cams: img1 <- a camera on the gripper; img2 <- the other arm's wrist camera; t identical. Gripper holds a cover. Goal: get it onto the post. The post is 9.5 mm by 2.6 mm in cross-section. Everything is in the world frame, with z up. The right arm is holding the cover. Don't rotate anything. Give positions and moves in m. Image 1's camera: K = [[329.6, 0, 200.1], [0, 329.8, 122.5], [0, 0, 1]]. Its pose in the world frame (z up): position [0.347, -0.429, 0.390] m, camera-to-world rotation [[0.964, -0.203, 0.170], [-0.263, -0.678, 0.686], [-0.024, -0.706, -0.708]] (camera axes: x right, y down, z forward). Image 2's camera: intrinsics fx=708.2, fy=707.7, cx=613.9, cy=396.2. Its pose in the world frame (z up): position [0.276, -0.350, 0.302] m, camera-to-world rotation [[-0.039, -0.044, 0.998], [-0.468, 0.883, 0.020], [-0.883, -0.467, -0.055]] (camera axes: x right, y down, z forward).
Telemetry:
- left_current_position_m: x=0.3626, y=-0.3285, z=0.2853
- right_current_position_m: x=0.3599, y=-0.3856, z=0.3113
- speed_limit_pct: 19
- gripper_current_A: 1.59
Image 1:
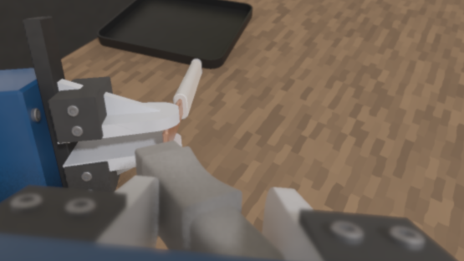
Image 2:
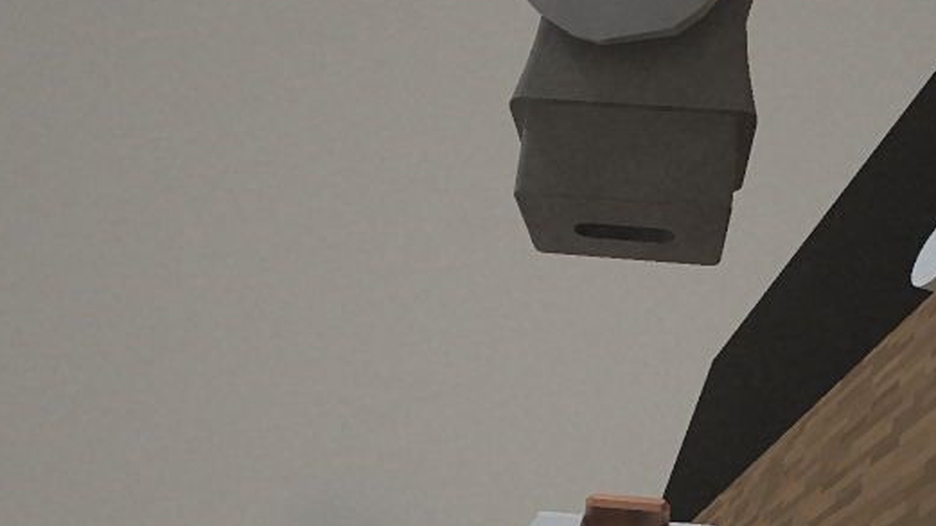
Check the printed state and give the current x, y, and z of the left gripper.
x=0.3626, y=-0.3285, z=0.2853

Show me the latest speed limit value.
19%

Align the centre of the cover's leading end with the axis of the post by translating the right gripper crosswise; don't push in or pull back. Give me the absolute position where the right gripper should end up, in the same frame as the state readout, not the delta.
x=0.3573, y=-0.3859, z=0.3088

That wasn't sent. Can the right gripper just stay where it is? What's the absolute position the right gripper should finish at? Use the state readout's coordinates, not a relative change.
x=0.3599, y=-0.3856, z=0.3113
